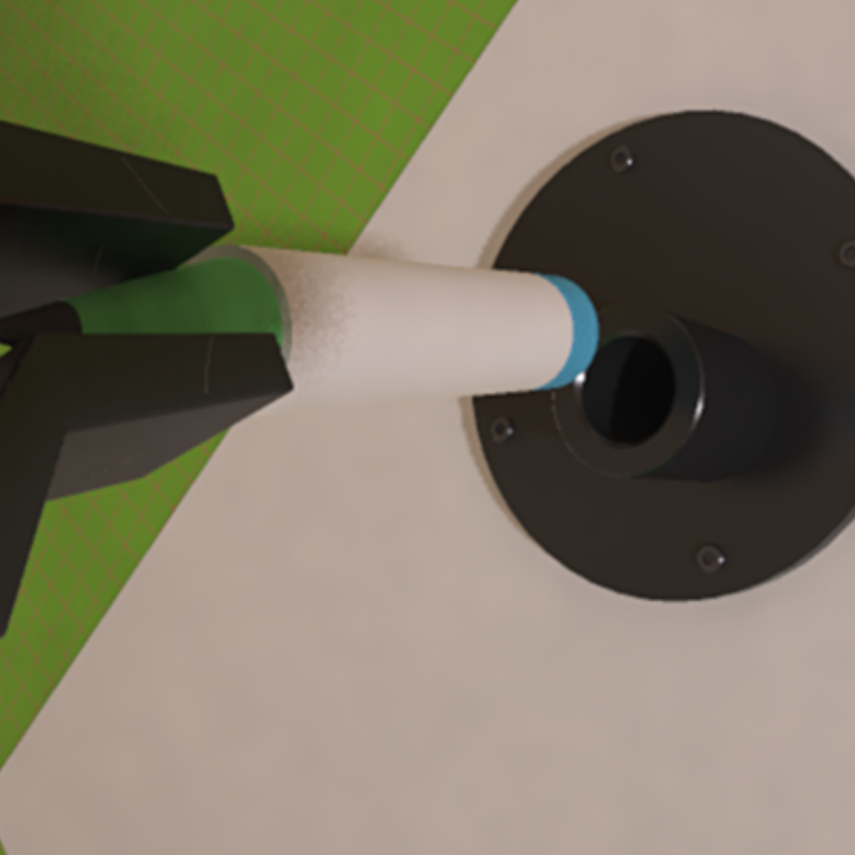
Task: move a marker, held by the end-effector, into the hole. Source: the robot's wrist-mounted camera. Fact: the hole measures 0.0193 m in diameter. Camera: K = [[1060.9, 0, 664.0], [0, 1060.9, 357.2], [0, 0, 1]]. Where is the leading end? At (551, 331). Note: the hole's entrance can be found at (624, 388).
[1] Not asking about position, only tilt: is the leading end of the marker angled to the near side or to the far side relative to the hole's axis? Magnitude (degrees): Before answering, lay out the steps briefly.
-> Leading end at (551, 331)
50 mm back along its center line: (337, 331)
If it were straight, that would be at (312, 268)
The difference has a component of 33.5 px to the near side
At about 6.0 px/mm, that's 33.5 / 6.0 = 5.6 mm
Its back end leans asin(5.6 / 50) = 6° that way, so its leading end points to the far side
So: Far side, 6°
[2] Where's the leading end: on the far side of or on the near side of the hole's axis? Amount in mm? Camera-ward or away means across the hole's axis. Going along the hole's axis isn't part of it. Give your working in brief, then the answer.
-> Leading end at (551, 331), hole at (624, 388)
Gap along the axis ≈ 21.8 mm
Pushed straight in, it lands at (620, 350)
Its miss has a component of 12.1 px to the far side
Scale that way ≈ 4.8 px/mm
Offset = 12.1 / 4.8 = 2.5 mm
So: Far side, 2.5 mm
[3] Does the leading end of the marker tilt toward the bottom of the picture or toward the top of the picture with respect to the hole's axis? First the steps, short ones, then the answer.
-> Leading end at (551, 331)
50 mm back along its center line: (337, 331)
If it were straight, that would be at (312, 268)
The difference has a component of 56.1 px toward the bottom of the picture
At about 8.46 px/mm, that's 56.1 / 8.46 = 6.6 mm
Its back end leans asin(6.6 / 50) = 8° that way, so its leading end points toward the top of the picture
So: Up
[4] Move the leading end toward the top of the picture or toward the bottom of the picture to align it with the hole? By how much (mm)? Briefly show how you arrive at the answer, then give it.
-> Leading end at (551, 331), hole at (624, 388)
Gap along the axis ≈ 21.8 mm
Pushed straight in, it lands at (620, 350)
Its miss has a component of 36.7 px toward the top of the picture
Scale that way ≈ 5.63 px/mm
Offset = 36.7 / 5.63 = 6.5 mm
So: Down, 6.5 mm
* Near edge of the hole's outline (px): (670, 400)
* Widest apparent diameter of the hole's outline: 109 px
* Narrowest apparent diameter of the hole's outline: 93 px
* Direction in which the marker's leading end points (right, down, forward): [0.40, -0.02, 0.91]
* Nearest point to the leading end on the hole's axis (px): (554, 374)
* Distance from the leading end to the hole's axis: 7.0 mm
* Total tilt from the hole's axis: 10°
